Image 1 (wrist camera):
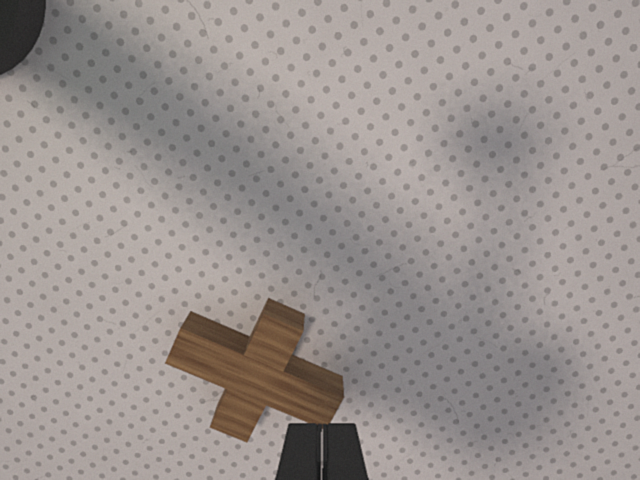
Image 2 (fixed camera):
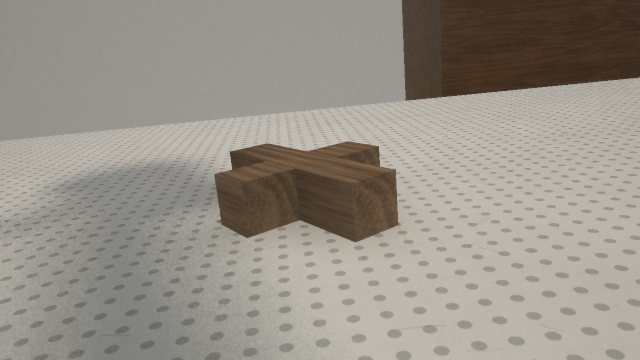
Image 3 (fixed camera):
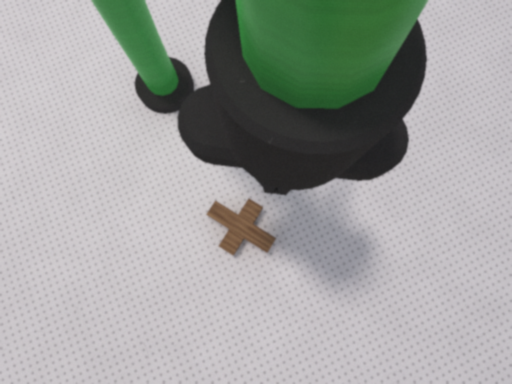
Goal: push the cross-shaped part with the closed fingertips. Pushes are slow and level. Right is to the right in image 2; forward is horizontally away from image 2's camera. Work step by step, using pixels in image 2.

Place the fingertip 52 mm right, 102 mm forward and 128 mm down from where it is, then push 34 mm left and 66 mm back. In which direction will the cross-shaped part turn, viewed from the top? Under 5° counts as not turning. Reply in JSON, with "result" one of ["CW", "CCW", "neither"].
Center of mass: (303, 183)
Path: (307, 144) to (239, 175)
Looking along the push, its line passes 38 mm right of the center of mass.
Pushing on the right turns it counterclockwise.
Answer: {"result": "CCW"}
